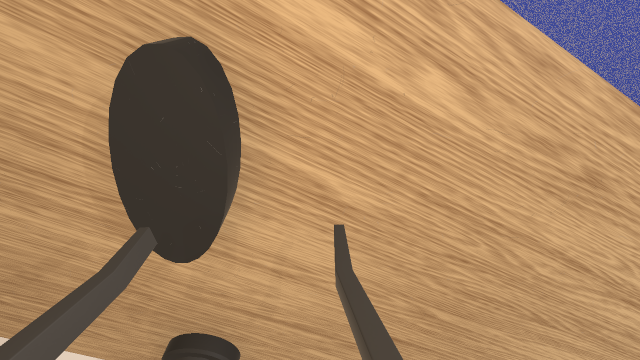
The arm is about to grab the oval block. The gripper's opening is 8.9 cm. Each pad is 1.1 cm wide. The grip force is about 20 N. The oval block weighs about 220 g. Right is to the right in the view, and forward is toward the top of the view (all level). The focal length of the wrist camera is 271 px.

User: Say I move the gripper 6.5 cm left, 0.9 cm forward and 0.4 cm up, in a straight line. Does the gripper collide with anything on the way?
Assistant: No
